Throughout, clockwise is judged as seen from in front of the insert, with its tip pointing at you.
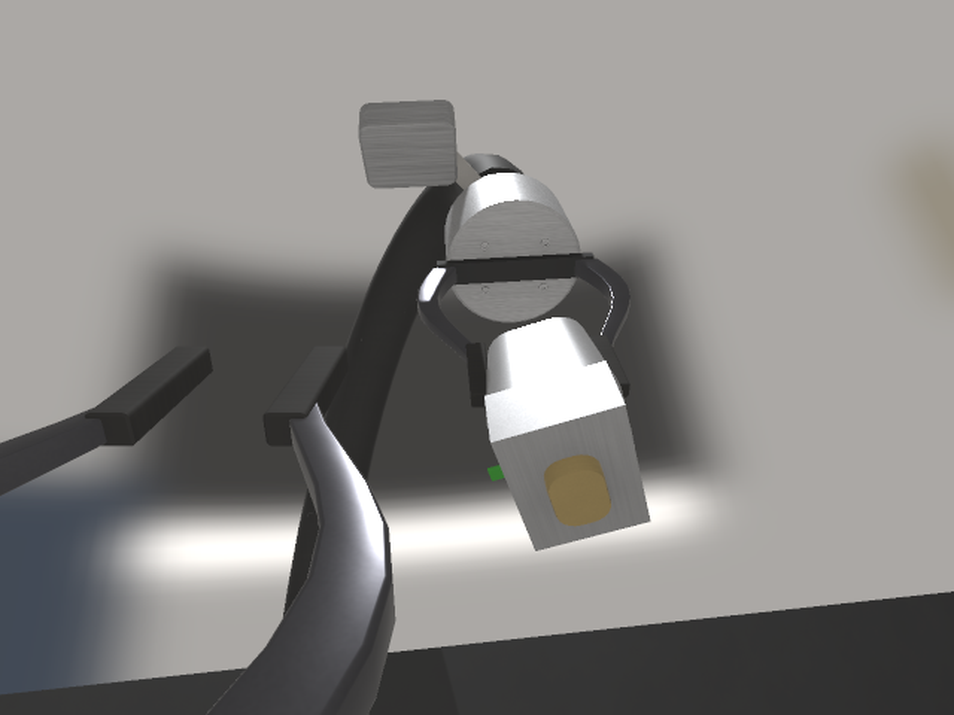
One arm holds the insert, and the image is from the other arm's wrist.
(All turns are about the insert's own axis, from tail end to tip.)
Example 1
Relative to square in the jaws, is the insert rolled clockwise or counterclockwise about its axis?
Counterclockwise
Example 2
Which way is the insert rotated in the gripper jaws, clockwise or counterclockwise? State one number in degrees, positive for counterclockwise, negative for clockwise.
16
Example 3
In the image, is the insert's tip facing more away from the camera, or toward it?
Toward
